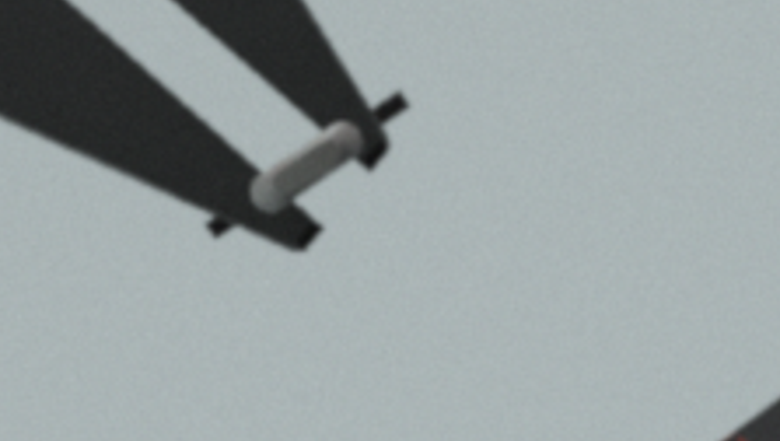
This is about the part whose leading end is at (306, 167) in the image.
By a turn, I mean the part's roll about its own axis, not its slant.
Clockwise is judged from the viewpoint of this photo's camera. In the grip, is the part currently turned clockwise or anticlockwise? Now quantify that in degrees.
16° clockwise

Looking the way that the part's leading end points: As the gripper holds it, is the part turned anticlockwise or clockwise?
anticlockwise

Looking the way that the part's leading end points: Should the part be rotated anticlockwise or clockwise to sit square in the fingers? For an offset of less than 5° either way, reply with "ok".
clockwise
